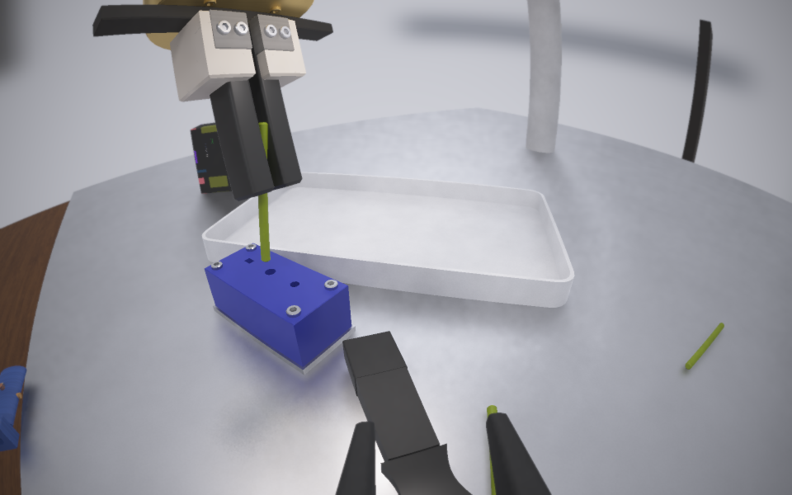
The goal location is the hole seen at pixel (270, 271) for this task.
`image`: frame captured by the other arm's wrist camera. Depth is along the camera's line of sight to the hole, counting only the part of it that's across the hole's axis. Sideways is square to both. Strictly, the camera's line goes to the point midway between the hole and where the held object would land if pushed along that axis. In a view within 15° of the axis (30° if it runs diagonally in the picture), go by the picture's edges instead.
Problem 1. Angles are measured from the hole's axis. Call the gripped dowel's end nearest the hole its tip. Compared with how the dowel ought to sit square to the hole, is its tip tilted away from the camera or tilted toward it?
Toward it
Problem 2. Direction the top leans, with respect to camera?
Away from the camera.
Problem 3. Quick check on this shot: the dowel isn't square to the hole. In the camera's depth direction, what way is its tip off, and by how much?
Toward the camera, 6°
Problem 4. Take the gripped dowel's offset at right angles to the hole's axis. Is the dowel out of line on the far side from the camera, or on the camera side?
On the camera side, 13.9 mm.
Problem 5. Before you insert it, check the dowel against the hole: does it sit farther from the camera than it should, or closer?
Closer
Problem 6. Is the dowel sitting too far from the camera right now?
No
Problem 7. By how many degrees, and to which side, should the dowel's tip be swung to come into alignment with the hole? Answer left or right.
7 degrees, right
